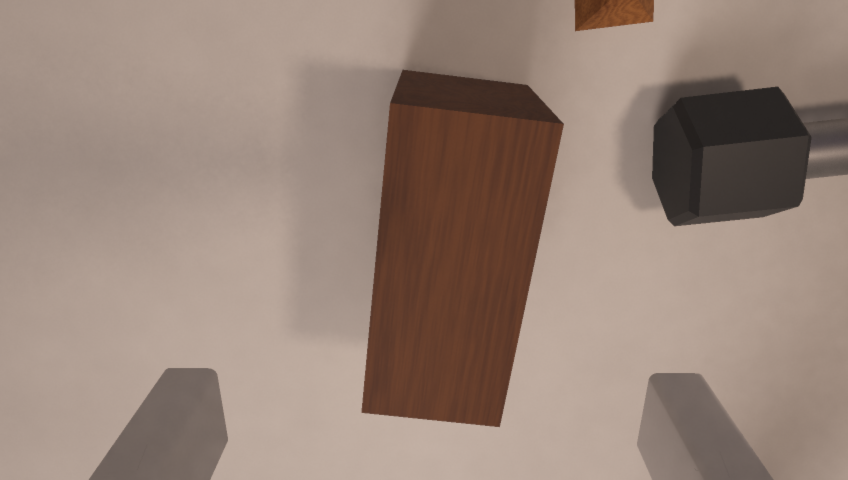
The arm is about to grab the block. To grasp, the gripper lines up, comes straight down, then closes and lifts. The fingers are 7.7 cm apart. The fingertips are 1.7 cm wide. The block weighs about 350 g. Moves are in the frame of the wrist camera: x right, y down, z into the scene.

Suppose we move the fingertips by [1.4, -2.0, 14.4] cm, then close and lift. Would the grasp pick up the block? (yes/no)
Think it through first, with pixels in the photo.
Open fingertips: [369, 266] and [549, 267]
Their height above the table: 4.7 cm
Way in: clear.
The fingers overlap it by 3.5 cm from their tips.
Width at the pads: 5.8 cm
Once gripped, the pads press on it about 5° from head-on.
Weight: about 350 g
Center of mass: [448, 240], 1.0 cm horizontally from the middle of where it's gripped
The pads can hold that.
Answer: yes
